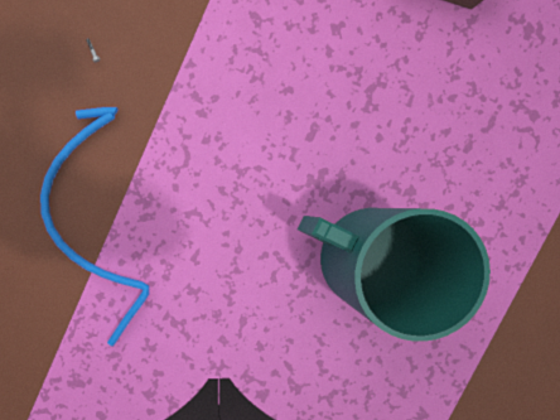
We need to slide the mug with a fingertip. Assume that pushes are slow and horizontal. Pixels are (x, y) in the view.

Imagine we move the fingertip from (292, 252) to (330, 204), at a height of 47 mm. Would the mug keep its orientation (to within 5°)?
No.
